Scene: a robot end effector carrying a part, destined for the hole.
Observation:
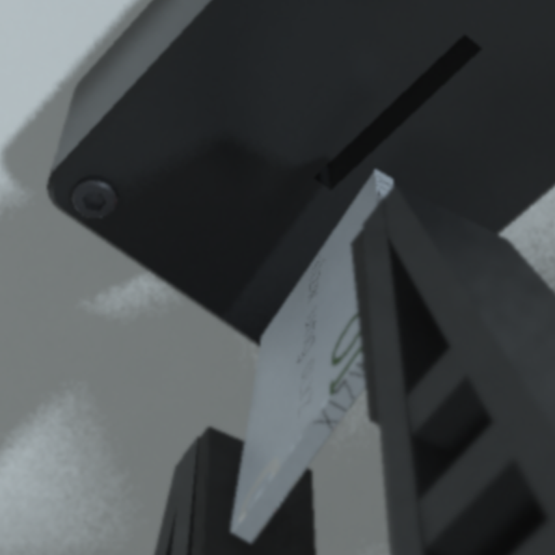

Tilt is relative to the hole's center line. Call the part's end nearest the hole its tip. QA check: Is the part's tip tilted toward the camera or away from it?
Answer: The tip is tilted 10° away from the camera.
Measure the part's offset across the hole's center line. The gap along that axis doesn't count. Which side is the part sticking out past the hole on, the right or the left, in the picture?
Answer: left
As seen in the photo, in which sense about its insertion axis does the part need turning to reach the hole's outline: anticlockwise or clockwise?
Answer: clockwise
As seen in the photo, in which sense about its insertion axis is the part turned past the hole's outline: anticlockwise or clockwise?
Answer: anticlockwise
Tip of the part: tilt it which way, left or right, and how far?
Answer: 3° to the left
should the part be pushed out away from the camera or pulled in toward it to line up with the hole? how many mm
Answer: pulled in toward the camera, 10.3 mm
